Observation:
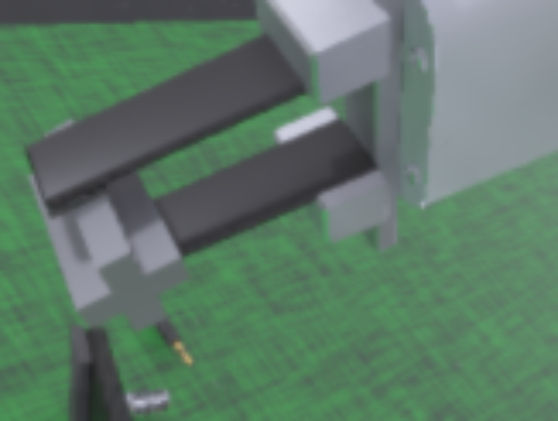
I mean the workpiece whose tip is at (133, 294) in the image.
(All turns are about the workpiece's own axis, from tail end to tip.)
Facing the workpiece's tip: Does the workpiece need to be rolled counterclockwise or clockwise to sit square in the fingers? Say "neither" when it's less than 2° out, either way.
Clockwise
